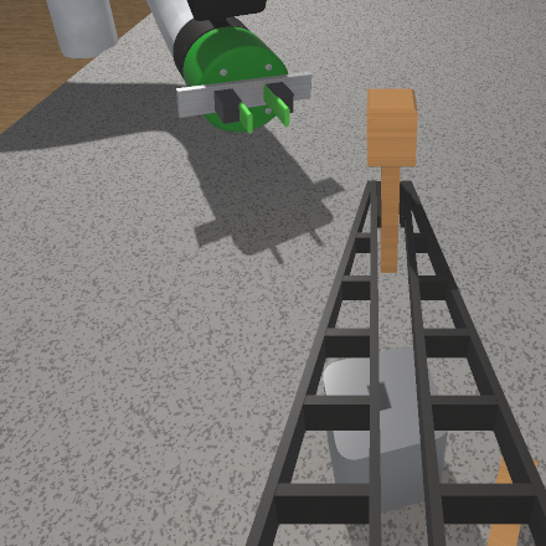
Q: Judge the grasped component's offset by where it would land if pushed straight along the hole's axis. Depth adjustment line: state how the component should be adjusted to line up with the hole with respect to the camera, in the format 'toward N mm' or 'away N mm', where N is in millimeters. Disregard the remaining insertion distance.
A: toward 1.7 mm

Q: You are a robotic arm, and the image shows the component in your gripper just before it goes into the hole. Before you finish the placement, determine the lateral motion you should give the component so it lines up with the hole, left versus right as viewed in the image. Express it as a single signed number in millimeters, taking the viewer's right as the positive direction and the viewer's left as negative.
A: -2.8 mm

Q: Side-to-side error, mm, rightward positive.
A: 2.8 mm

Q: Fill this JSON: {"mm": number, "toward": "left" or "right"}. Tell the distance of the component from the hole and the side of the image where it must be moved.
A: {"mm": 2.8, "toward": "left"}

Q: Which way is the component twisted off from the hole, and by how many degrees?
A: Clockwise, 14°
